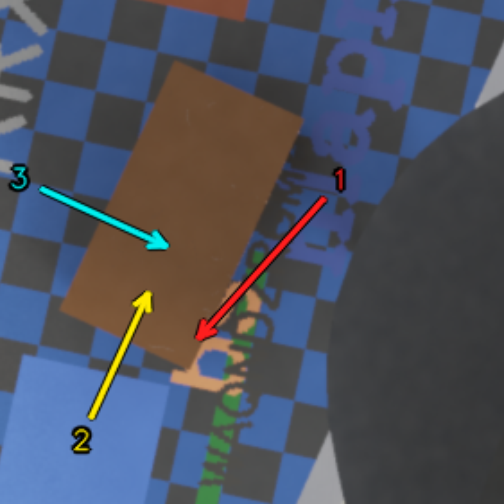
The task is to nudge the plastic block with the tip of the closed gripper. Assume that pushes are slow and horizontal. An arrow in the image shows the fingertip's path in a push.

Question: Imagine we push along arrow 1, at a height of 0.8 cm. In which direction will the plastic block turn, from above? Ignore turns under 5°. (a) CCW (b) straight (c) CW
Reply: c
